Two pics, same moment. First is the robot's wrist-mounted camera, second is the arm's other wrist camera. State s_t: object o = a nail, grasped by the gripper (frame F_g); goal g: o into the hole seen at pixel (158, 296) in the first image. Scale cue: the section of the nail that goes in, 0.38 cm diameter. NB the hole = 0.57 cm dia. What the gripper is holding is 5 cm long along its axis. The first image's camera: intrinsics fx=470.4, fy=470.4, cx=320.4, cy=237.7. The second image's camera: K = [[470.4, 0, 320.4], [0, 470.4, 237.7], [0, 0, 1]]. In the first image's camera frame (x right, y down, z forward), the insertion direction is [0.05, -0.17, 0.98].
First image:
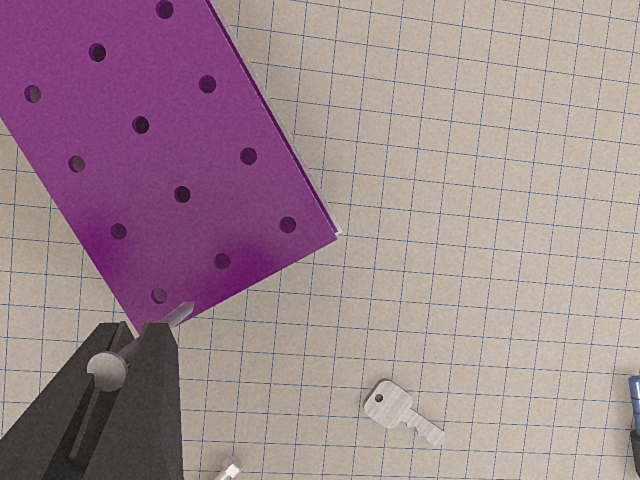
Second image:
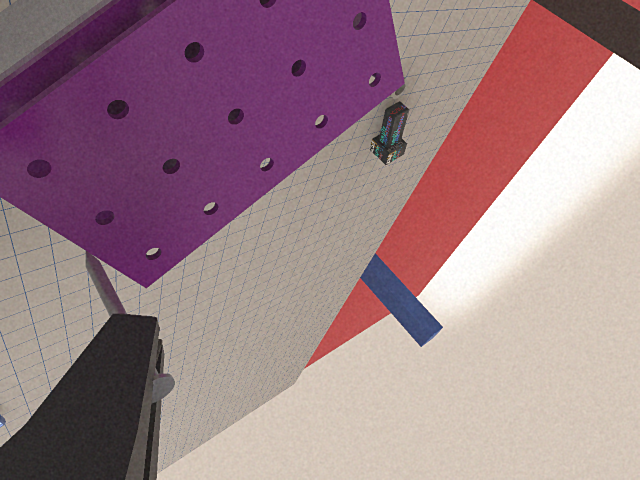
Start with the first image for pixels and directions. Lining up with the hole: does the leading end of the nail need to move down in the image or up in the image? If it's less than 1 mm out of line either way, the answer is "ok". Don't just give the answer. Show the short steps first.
Tip at (193, 302), hole at (158, 296)
Gap along the axis ≈ 16.9 mm
Pushed straight in, it lands at (209, 287)
Its miss has a component of 9.5 px up in the image
Scale that way ≈ 2.82 px/mm
Offset = 9.5 / 2.82 = 3.4 mm
Answer: Down

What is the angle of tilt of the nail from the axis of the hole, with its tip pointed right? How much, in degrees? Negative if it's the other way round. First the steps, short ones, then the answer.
Tip at (193, 302)
30 mm back along its center line: (149, 337)
If it were straight, that would be at (155, 339)
The difference has a component of 5.6 px left
At about 4.03 px/mm, that's 5.6 / 4.03 = 1.4 mm
Its back end leans asin(1.4 / 30) = 3° that way, so its tip points right
Answer: 3

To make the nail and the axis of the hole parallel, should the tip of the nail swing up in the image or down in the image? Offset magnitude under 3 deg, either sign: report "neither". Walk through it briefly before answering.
Tip at (193, 302)
30 mm back along its center line: (149, 337)
If it were straight, that would be at (155, 339)
The difference has a component of 2.0 px up in the image
At about 3.9 px/mm, that's 2.0 / 3.9 = 0.5 mm
Its back end leans asin(0.5 / 30) = 1° that way, so its tip points down in the image
Answer: neither

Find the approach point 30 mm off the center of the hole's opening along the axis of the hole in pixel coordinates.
(117, 327)

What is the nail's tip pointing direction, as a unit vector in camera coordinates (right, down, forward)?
[0.09, -0.15, 0.98]

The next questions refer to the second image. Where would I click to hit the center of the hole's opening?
(39, 168)

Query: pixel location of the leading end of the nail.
(86, 251)

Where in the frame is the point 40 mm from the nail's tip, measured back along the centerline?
(140, 358)

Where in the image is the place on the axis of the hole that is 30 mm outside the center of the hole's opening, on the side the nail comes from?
(70, 240)

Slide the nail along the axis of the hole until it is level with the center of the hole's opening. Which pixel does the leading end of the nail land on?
(69, 215)

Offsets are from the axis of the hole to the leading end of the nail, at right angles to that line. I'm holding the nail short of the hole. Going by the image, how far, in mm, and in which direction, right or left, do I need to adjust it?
2.1 mm, left

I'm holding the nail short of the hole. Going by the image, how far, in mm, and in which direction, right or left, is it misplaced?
2.1 mm, right

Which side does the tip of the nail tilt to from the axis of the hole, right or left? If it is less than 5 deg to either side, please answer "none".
none

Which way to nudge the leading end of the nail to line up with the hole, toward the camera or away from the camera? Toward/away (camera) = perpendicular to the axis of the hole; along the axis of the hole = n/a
Toward

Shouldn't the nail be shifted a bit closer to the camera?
Yes
